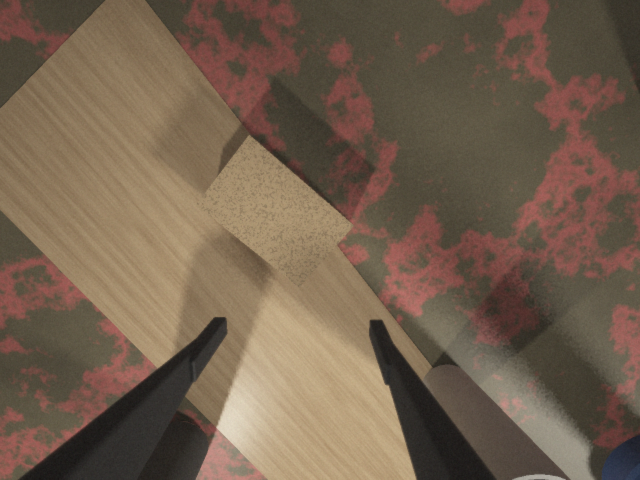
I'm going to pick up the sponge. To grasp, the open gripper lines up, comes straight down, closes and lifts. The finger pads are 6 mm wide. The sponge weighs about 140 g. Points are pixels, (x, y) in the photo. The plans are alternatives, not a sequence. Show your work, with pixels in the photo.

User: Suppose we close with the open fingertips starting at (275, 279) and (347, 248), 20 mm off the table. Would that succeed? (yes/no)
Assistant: Way in: clear.
The fingers overlap it by 8 mm from their tips.
They meet a corner or a slope.
That's too steep for friction to hold.
Answer: no

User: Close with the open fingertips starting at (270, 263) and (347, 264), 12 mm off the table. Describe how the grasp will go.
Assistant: Way in: clear.
The fingers overlap it by 16 mm from their tips.
They meet a corner or a slope.
That's too steep for friction to hold.
Answer: It slips out as the fingers close.
